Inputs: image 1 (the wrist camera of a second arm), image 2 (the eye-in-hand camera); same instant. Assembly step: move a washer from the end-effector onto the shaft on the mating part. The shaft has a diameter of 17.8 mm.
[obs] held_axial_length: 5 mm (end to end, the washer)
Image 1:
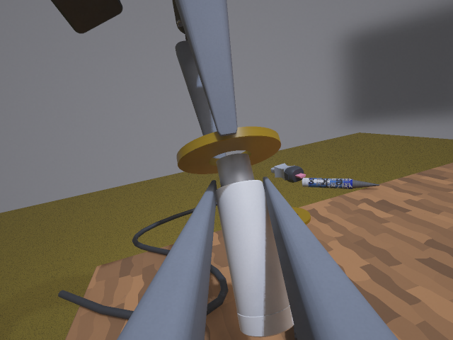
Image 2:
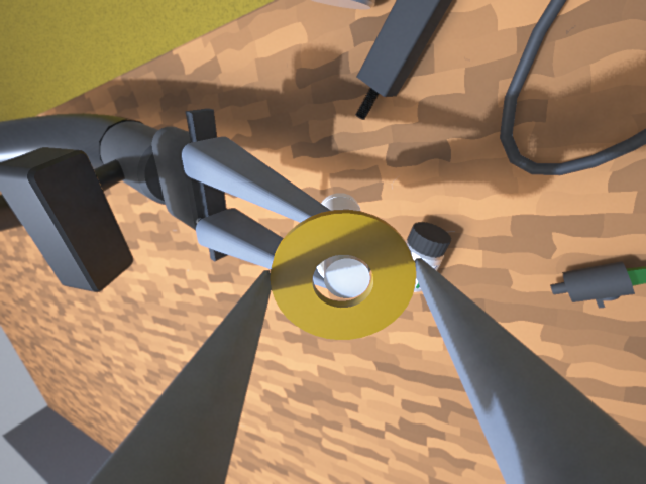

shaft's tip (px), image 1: [232, 159]
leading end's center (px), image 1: [229, 158]
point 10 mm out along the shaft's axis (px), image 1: [228, 142]
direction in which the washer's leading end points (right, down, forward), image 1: [0.19, 0.95, -0.25]
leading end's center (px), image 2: [342, 276]
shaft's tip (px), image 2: [346, 279]
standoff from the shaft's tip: 0.2 mm
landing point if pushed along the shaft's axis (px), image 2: [342, 275]
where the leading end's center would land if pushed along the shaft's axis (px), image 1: [230, 158]

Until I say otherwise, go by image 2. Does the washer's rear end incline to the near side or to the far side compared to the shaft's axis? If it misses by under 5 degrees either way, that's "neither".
neither

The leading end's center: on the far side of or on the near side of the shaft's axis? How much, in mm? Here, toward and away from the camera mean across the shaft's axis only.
near side, 1.6 mm
